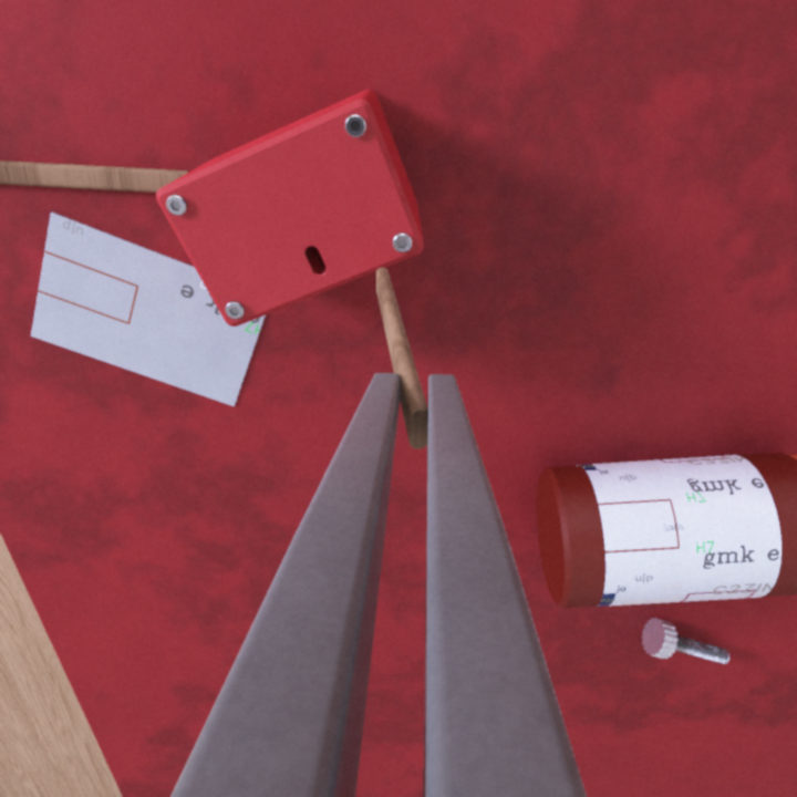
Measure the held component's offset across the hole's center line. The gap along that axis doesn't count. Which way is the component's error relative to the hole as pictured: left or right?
Right
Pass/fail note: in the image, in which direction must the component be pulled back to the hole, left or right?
Left
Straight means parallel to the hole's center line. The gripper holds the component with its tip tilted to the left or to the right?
The tip is tilted to the left.
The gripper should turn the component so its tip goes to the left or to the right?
So the tip goes to the right.
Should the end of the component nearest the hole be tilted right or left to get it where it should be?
right
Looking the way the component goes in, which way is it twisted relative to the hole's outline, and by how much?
Clockwise, 22°
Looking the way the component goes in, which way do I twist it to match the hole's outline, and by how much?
Counterclockwise, 22°
